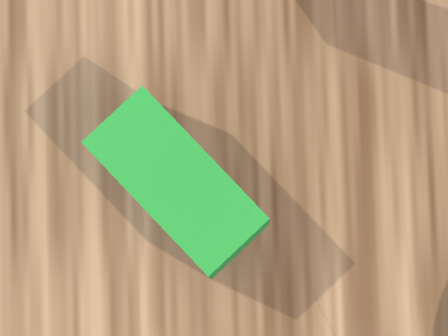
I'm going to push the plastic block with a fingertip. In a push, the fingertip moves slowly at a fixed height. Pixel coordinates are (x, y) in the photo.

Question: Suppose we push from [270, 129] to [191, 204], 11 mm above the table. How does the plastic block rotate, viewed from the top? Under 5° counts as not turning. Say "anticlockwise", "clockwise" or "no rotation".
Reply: clockwise
